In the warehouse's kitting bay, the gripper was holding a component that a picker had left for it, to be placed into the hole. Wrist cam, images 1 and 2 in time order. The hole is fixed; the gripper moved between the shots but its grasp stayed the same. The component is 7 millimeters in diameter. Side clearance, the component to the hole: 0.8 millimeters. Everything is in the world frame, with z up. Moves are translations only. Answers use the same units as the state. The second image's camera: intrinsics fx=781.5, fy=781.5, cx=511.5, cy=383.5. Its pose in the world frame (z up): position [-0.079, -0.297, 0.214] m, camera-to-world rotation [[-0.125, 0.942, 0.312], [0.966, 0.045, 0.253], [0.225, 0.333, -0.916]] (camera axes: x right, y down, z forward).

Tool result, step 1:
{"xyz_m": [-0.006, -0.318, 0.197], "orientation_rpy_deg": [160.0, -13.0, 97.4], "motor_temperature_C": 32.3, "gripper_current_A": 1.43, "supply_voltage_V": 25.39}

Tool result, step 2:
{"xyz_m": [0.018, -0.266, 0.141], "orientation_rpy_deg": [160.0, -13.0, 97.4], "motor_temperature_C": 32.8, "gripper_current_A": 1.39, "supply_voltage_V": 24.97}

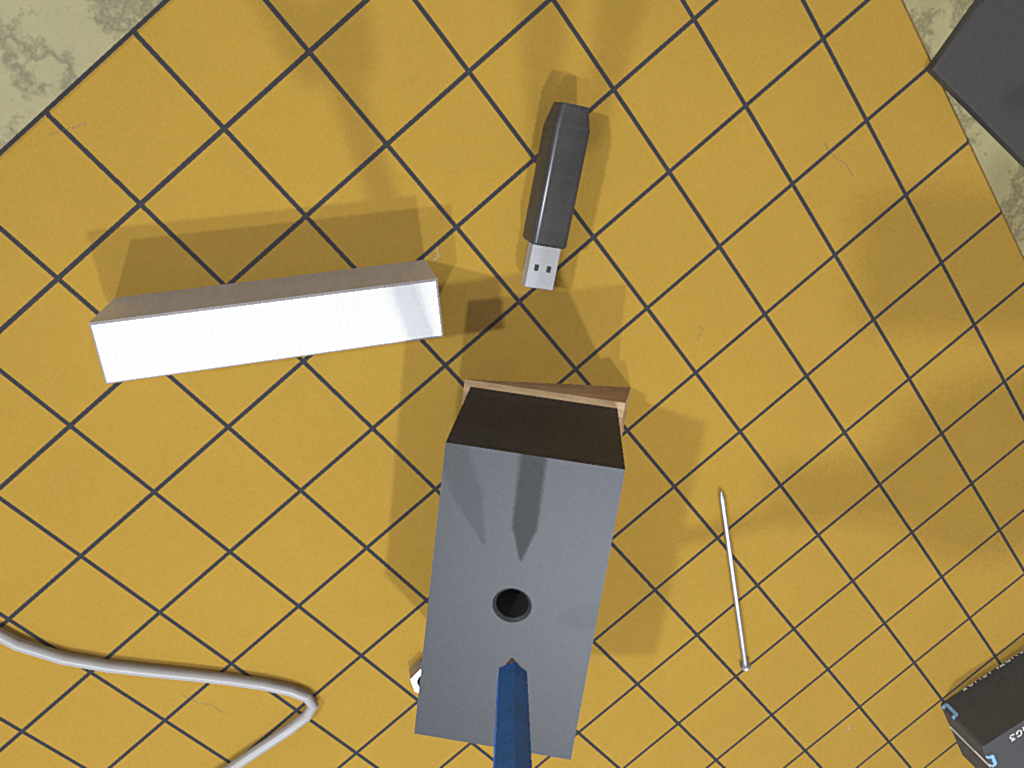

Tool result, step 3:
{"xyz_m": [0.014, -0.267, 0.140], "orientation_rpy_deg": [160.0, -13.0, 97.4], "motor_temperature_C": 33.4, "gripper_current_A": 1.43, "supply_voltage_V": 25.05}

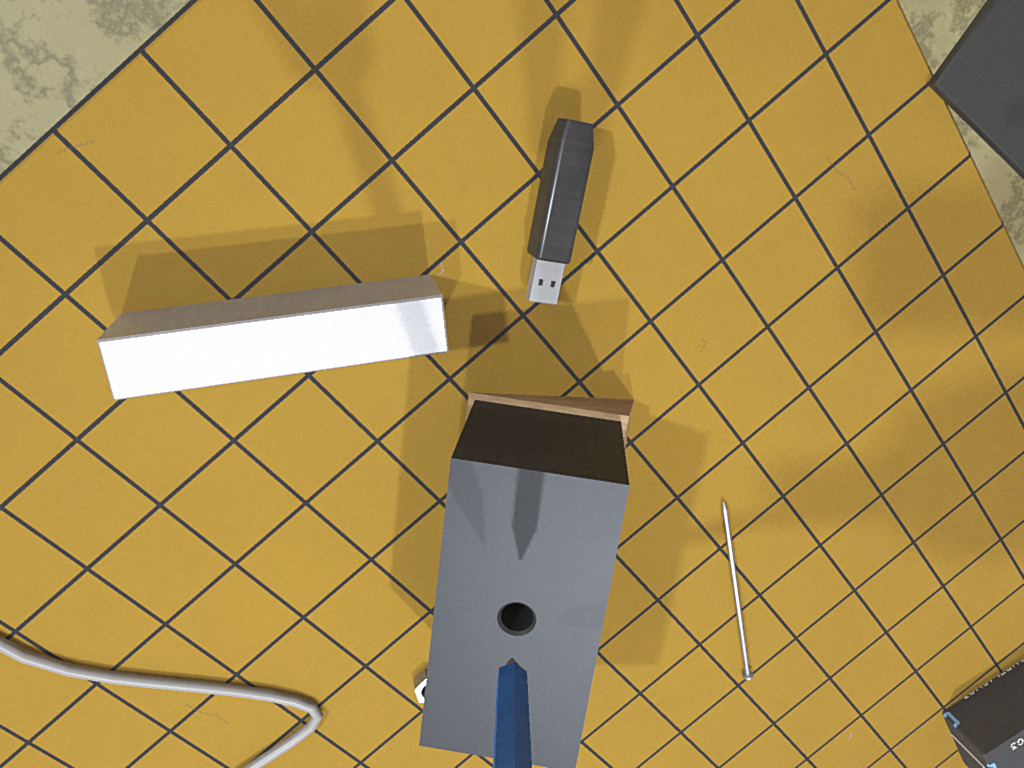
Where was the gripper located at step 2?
[0.018, -0.266, 0.141]

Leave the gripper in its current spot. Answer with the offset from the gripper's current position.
[0.000, 0.000, 0.000]
